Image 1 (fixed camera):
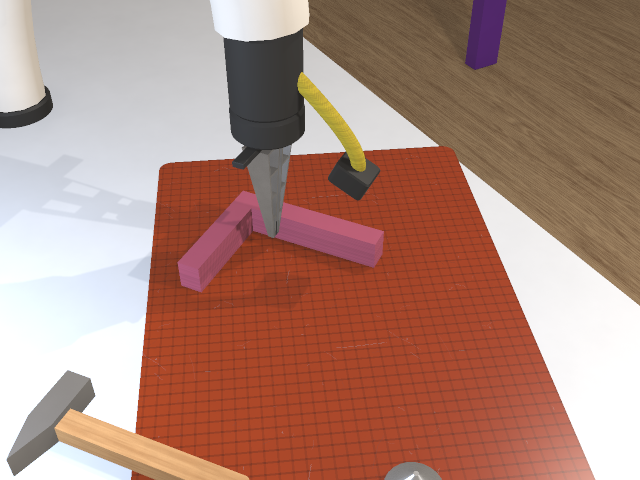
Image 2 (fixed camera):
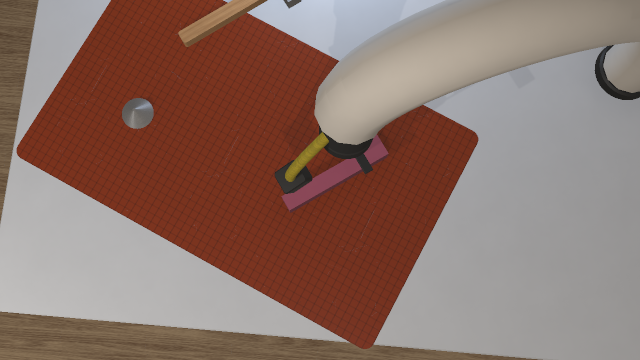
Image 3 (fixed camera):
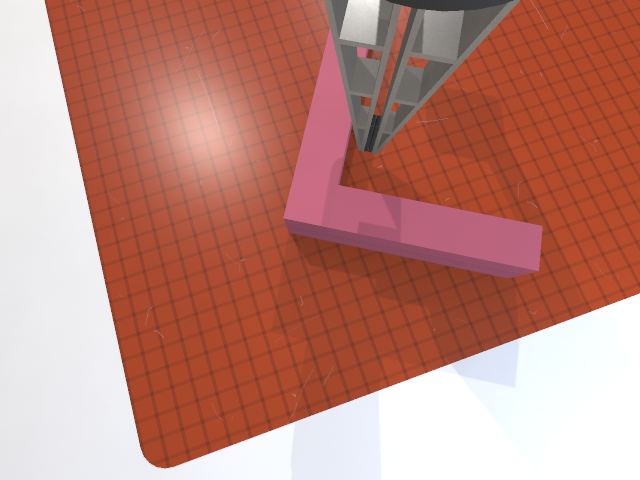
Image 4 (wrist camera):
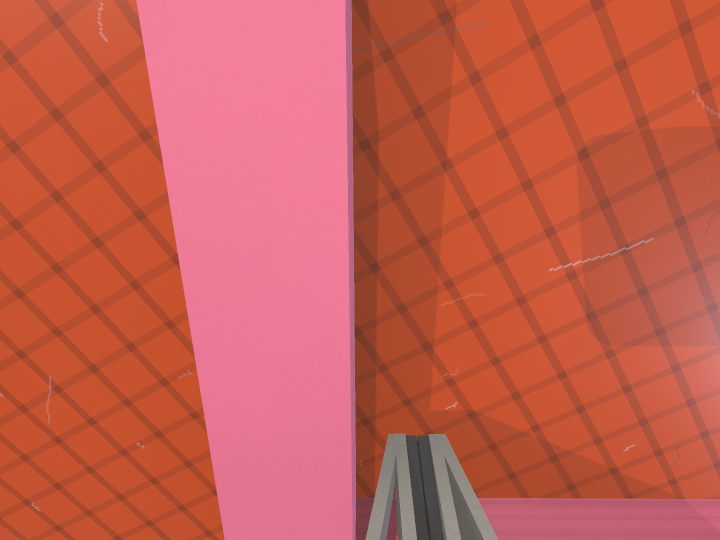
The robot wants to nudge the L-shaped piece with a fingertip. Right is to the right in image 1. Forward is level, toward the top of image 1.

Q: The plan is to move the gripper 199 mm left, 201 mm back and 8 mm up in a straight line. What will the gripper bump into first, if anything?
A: The L-shaped piece
